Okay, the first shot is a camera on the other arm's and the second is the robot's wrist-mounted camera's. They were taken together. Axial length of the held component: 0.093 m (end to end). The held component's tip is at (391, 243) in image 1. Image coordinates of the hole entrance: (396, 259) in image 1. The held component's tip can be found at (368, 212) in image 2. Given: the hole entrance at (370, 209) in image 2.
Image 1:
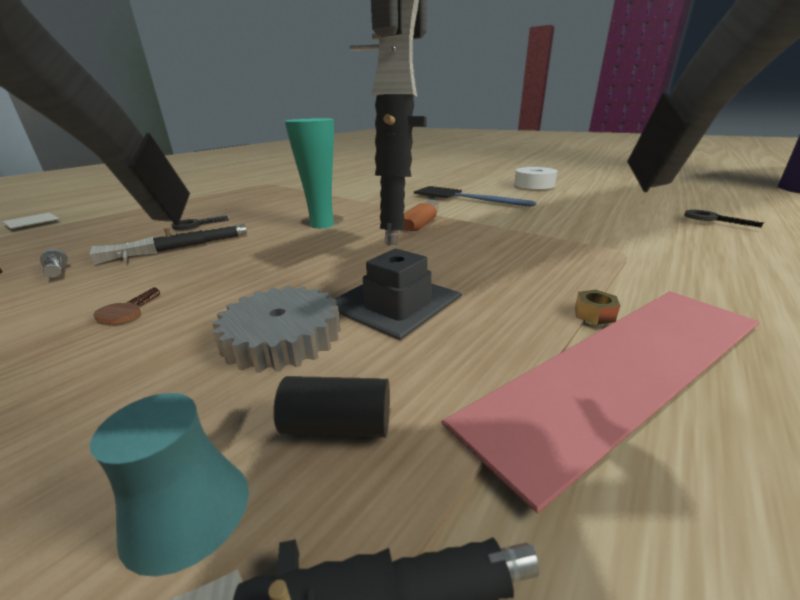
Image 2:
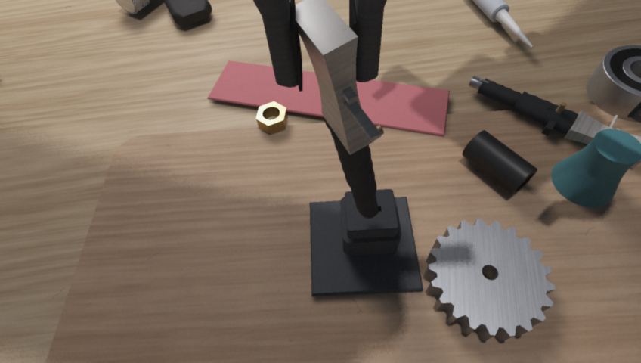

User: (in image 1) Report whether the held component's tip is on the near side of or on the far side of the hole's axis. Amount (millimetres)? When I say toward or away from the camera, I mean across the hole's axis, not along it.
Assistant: far side, 4.1 mm
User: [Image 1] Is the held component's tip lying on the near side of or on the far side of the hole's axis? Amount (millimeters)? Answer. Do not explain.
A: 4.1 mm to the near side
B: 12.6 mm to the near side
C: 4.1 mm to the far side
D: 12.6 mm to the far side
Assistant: C
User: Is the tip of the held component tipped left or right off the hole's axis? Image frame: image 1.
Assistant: left
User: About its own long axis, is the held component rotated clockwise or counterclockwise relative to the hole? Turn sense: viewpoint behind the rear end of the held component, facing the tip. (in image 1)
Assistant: counterclockwise
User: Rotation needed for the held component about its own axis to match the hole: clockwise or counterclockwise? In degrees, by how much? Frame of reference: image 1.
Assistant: clockwise, 24.3 degrees
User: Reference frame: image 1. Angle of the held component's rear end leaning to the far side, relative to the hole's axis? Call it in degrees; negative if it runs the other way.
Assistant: 8.9
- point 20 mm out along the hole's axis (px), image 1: (395, 214)
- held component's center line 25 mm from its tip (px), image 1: (392, 185)
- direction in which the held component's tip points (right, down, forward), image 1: [-0.03, 0.94, 0.34]
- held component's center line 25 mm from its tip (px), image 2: (361, 184)
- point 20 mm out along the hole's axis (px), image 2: (373, 184)
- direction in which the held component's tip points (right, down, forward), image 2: [0.21, 0.47, 0.86]
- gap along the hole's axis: 5.7 mm
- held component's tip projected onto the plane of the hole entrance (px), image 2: (367, 218)
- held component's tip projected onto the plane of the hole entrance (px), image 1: (391, 255)
